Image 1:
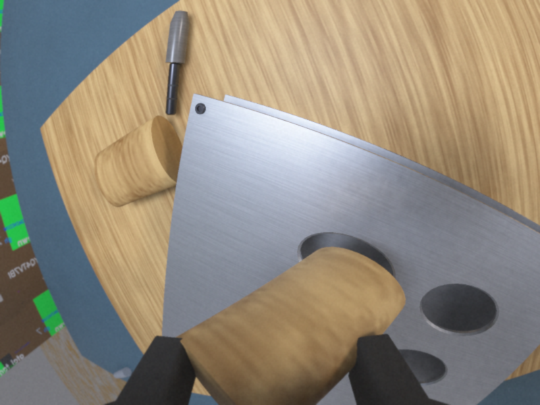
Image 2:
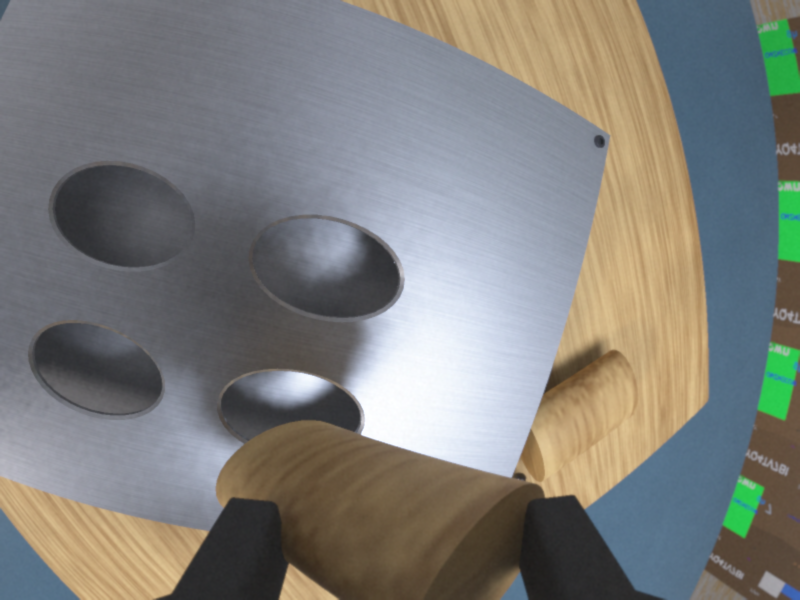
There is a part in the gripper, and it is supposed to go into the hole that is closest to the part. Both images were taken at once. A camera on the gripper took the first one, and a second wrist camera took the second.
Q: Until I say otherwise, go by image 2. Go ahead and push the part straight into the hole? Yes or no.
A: No. Tilt the part's tail end 29.1° to the left and 4.9° away from the viewer, pivoting on its leading end. Roll it 17.9° clockwise, as seen from its tail end. Move the part 4.8 mm to the right and 5.6 mm toward the viewer. Then push it straight in.
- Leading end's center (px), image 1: (355, 280)
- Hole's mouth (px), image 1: (346, 266)
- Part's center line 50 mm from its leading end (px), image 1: (244, 369)
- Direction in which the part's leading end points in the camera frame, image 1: [0.74, -0.33, 0.59]
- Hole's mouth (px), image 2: (292, 416)
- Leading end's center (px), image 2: (286, 468)
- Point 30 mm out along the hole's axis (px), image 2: (306, 469)
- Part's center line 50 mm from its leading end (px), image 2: (443, 544)
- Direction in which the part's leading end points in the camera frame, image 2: [-0.74, -0.01, 0.68]
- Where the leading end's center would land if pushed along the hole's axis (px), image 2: (280, 435)
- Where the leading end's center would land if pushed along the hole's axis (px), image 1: (358, 255)
